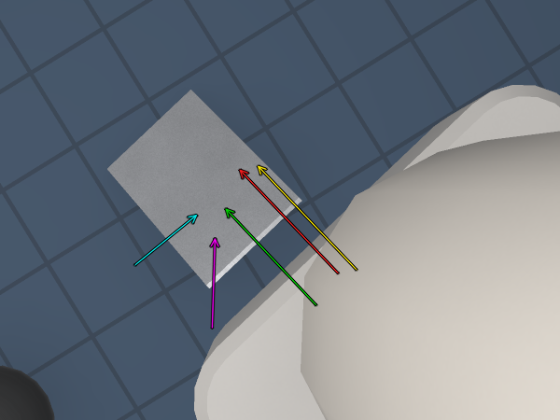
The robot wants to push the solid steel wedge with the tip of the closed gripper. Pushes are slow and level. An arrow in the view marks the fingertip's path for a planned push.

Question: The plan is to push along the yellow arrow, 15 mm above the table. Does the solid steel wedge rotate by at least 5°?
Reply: Yes
